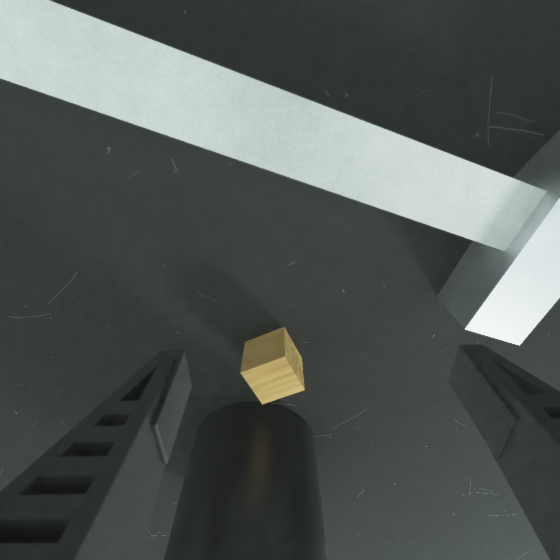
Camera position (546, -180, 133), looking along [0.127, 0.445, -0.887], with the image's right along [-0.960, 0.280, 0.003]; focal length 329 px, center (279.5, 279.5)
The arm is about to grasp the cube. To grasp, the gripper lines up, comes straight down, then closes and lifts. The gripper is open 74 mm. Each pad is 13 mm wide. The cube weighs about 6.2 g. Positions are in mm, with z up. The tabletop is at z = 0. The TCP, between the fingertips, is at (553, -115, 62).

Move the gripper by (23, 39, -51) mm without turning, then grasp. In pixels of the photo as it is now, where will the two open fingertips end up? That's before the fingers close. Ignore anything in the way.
(203, 362) and (358, 360)

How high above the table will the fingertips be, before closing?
11 mm

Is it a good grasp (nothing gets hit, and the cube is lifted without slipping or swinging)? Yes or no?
Yes

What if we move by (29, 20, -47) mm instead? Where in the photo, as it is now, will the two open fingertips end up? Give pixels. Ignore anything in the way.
(171, 340) and (337, 337)

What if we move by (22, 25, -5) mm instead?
(161, 427) and (381, 423)
